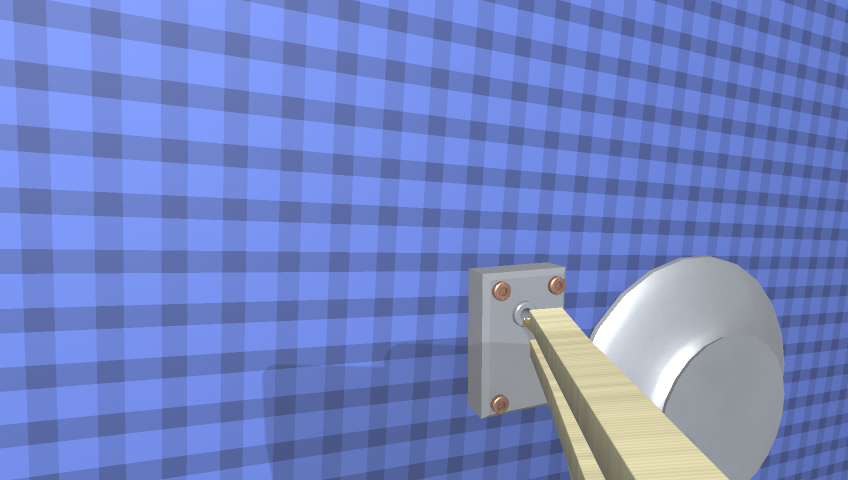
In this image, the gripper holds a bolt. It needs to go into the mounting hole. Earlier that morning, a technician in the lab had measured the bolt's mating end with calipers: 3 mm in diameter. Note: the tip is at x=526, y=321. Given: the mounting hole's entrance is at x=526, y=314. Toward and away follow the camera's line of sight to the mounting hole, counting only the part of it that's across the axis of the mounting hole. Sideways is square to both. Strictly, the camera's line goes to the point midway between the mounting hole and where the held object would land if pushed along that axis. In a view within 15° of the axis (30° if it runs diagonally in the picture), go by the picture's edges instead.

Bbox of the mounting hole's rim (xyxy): [521, 308, 531, 320]
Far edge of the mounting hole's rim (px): x=531, y=317
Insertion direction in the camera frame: [-0.35, -0.11, 0.93]
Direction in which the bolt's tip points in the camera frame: [-0.30, -0.28, 0.91]
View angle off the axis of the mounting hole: 37 degrees
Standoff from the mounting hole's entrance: 4.6 mm
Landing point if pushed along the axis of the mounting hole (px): x=518, y=317
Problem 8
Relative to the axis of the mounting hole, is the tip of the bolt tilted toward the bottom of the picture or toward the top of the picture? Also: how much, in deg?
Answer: Unclear from this view: probably between 41 degrees up and 0 degrees. I'd look again from closer, or from another side.
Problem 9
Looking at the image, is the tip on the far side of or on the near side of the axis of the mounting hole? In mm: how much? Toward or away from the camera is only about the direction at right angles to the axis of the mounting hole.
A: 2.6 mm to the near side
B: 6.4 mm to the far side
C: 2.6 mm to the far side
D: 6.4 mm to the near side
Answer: A
